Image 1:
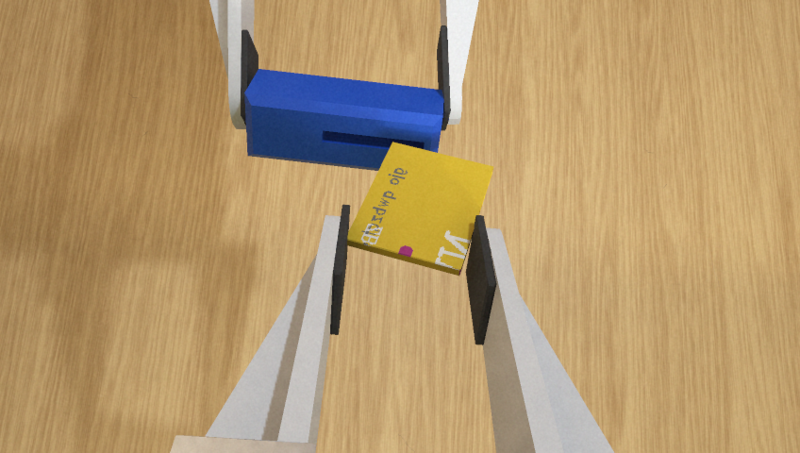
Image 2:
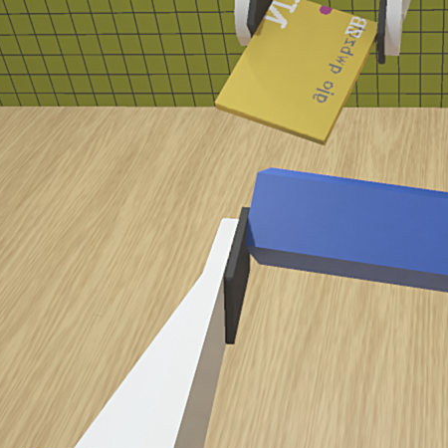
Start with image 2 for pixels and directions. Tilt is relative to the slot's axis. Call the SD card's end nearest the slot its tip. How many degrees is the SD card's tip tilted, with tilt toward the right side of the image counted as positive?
-13.8°
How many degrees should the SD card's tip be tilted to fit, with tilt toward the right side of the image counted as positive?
13.8°
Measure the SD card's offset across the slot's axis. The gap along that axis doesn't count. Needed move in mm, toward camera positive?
-0.7 mm
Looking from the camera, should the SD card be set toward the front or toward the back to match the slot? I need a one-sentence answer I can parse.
It should be set toward the back.
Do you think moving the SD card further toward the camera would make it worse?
Yes
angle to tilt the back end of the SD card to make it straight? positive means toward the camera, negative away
+9.1°
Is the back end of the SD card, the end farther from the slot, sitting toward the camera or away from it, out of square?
Away from it
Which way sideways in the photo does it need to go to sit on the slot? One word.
right
